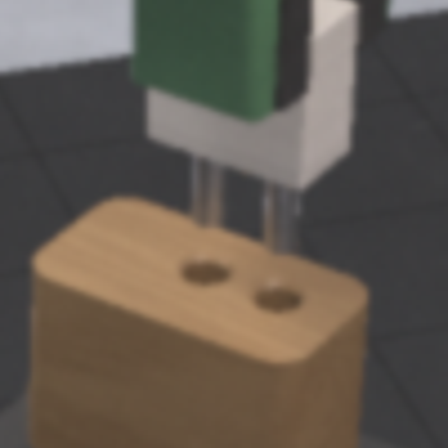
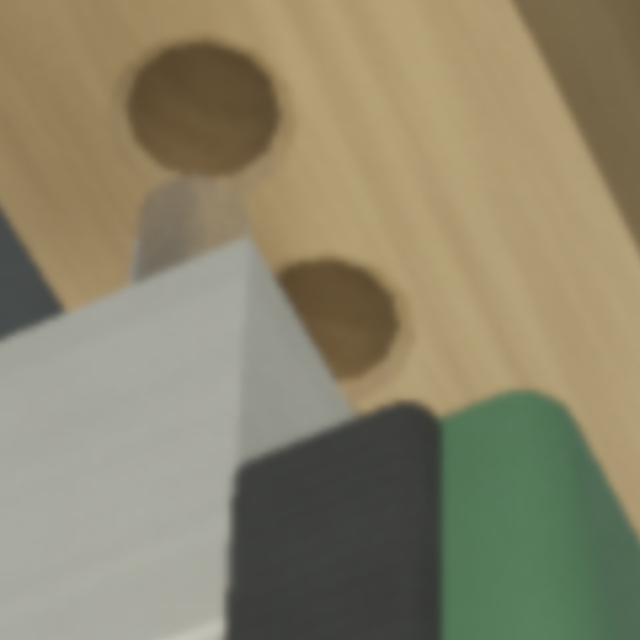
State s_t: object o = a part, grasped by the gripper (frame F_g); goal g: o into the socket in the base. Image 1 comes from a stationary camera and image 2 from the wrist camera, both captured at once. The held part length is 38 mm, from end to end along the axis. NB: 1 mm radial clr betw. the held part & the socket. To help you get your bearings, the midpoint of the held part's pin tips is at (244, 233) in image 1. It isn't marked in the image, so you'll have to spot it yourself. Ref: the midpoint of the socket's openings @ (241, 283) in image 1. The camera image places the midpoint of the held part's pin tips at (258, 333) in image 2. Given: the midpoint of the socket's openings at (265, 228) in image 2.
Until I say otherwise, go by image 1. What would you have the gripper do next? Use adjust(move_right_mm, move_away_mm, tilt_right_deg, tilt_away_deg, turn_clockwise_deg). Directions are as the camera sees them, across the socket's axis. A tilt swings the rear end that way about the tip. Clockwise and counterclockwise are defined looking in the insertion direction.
adjust(0.0, -0.1, 0, 0, 0)
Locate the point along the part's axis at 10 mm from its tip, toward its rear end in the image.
(246, 172)
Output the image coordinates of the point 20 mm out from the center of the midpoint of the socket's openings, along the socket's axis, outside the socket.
(248, 162)
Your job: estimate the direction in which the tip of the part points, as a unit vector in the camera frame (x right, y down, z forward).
[-0.07, 0.91, 0.41]
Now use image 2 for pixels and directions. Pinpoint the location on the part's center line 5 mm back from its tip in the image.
(255, 399)
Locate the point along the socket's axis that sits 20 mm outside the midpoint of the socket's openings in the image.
(249, 491)
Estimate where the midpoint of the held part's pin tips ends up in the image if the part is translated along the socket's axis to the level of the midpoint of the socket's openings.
(264, 229)
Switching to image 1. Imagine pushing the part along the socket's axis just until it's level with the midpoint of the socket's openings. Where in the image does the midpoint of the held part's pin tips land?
(241, 282)
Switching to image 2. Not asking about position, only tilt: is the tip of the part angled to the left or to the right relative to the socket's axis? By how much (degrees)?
0°
